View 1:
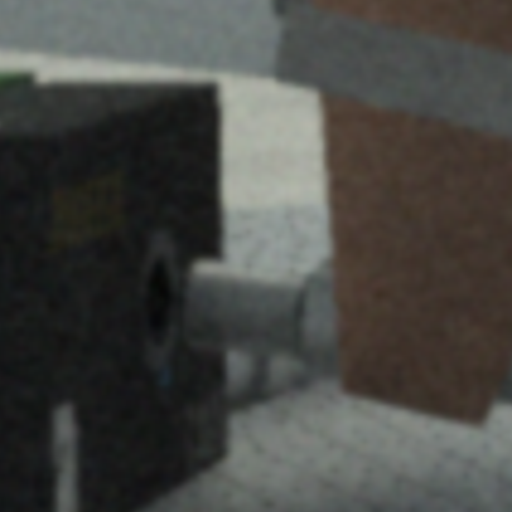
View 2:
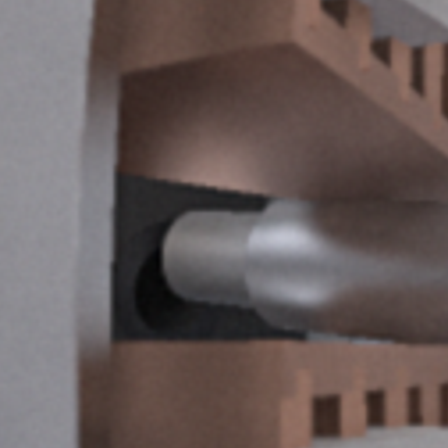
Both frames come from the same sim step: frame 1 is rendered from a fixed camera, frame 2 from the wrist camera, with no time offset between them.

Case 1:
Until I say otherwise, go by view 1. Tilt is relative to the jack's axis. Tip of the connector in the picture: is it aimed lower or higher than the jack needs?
higher
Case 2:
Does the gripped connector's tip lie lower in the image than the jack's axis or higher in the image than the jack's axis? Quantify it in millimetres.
0 mm
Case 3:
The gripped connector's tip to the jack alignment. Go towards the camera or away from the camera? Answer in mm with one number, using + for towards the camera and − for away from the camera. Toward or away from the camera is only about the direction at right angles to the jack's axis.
4
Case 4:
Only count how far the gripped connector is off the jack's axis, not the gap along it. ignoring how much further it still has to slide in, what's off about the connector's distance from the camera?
it's too far
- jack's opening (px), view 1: [159, 300]
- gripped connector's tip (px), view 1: [185, 301]
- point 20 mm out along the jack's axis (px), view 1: [354, 302]
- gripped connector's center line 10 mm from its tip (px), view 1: [280, 313]
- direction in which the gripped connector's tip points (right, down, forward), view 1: [-0.95, -0.08, 0.29]
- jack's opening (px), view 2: [171, 291]
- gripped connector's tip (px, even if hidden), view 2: [187, 254]
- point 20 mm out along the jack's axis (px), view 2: [305, 298]
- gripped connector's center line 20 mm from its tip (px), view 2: [342, 267]
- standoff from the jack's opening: 2 mm
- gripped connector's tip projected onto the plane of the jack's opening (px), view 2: [178, 254]
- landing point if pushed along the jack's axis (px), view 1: [169, 301]
